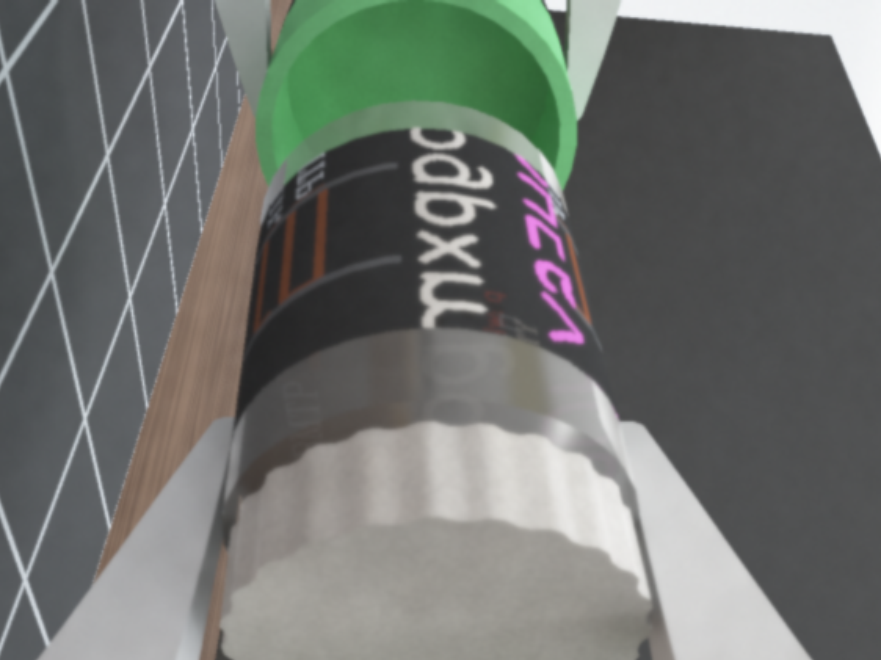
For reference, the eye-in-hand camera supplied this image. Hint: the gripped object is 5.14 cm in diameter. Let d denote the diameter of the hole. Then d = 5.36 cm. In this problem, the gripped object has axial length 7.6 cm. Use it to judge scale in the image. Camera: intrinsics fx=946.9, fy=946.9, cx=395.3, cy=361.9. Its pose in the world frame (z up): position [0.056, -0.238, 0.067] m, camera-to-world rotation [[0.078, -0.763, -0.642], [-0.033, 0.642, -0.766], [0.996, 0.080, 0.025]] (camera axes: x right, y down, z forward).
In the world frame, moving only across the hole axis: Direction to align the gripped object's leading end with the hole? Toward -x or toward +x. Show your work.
Move to the right ≈ -0.1 mm, along [0.06, 0.00, 1.00]
Move further from the camera ≈ -3.9 mm, along [-1.00, 0.00, 0.06]
x: -0.1 × 0.06 + -3.9 × -1.0 = 3.9 mm
Answer: +x
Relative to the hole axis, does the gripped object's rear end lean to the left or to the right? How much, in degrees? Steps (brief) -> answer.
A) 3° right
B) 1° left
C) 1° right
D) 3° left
Leading end at (413, 229)
50 mm back along its center line: (425, 460)
If it were straight, that would be at (406, 435)
The difference has a component of 20.7 px to the right
At about 7.6 px/mm, that's 20.7 / 7.6 = 2.7 mm
Its rear end leans asin(2.7 / 50) = 3° that way, so its leading end points to the left
Answer: A
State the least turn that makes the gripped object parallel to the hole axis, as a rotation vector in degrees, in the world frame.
[-3, 0, -5]
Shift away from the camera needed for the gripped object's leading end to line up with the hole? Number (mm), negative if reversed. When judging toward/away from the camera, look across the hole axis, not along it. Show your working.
Leading end at (413, 229), hole at (415, 145)
Gap along the axis ≈ 23.2 mm
Pushed straight in, it lands at (415, 164)
Its miss has a component of 19.0 px further from the camera
Scale that way ≈ 4.83 px/mm
Offset = 19.0 / 4.83 = 3.9 mm
Answer: -3.9
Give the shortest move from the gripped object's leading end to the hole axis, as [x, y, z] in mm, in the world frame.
[3.9, 0.0, -0.3]
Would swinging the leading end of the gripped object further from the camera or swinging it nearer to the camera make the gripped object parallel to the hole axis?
further
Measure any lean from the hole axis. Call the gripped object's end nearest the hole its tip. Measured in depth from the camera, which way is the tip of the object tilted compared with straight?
Toward the camera
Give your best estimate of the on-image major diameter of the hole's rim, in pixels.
288 px
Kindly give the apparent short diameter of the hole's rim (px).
263 px
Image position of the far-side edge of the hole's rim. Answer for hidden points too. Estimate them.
(411, 264)
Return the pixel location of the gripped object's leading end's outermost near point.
(417, 105)
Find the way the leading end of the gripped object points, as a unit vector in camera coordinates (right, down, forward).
[-0.02, -0.71, 0.70]
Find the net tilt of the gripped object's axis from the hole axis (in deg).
6°
